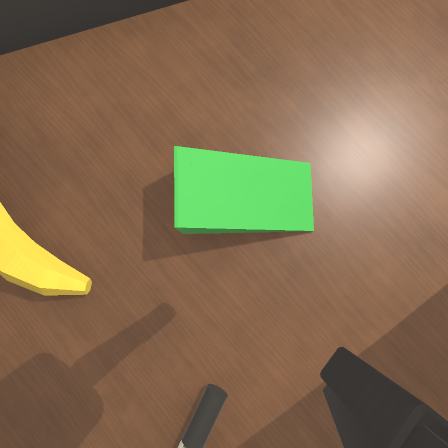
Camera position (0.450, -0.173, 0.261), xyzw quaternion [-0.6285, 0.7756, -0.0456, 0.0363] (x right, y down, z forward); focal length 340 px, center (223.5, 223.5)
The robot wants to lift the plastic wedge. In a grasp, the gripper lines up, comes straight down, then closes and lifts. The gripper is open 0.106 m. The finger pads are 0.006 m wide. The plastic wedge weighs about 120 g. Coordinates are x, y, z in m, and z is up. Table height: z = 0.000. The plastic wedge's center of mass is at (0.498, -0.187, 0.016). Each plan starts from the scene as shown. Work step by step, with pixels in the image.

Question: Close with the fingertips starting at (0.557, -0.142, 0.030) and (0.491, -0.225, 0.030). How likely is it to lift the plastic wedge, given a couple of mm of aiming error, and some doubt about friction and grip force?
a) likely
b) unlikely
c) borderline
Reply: Open fingertips: (149, 124) and (284, 190)
Their height above the table: 0.030 m
Way in: clear.
The fingers overlap it by 0.010 m from their tips.
They meet a corner or a slope.
That's too steep for friction to hold.
Answer: b

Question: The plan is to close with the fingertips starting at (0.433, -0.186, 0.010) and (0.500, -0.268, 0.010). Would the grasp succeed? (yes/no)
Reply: Open fingertips: (246, 283) and (332, 172)
Their height above the table: 0.010 m
Way in: clear.
The fingers overlap it by 0.004 m from their tips.
They meet a corner or a slope.
That's too steep for friction to hold.
Answer: no
